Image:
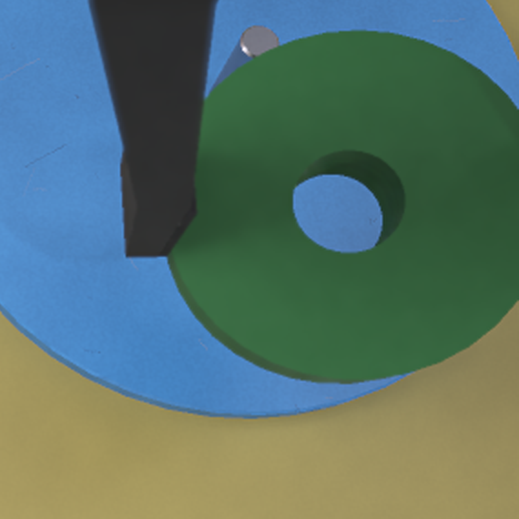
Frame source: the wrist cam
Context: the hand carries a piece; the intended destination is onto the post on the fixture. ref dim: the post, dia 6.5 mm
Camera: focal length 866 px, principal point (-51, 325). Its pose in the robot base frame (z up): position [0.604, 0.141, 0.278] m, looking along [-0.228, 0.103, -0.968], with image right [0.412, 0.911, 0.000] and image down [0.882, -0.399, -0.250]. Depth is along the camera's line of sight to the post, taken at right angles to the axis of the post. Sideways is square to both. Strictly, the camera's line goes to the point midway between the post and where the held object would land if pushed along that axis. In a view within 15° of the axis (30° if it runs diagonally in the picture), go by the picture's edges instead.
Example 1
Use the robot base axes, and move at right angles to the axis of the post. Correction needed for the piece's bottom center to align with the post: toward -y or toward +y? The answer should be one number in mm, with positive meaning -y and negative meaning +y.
-11.4
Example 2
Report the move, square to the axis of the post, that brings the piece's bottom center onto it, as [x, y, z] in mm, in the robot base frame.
[-34.1, 11.4, 0.0]
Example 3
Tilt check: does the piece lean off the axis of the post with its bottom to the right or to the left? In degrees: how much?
right, 5 deg
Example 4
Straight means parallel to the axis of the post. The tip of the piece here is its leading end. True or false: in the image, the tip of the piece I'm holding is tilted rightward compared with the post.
True
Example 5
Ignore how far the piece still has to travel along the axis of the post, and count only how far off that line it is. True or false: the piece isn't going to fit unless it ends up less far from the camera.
False
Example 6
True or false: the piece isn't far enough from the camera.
True
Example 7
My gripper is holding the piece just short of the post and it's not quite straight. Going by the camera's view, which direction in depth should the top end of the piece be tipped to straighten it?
Away from the camera
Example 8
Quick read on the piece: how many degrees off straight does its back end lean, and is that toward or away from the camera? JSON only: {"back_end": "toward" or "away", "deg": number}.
{"back_end": "toward", "deg": 14}
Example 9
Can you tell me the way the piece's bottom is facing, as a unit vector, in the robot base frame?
[-0.03, 0.25, -0.97]
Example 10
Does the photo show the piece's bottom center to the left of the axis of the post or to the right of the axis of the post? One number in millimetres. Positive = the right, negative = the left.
+25.8
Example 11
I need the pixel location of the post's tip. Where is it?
(260, 41)
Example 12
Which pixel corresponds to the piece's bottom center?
(330, 220)
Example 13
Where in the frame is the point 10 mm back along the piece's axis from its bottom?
(346, 203)
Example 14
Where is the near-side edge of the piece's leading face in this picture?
(229, 349)
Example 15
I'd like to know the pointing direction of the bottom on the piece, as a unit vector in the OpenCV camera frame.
[0.22, 0.12, 0.97]
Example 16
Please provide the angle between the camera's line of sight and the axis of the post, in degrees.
37 deg
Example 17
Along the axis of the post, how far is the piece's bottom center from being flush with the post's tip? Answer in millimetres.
9.5 mm
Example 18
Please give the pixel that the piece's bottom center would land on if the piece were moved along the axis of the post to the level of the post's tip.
(304, 243)
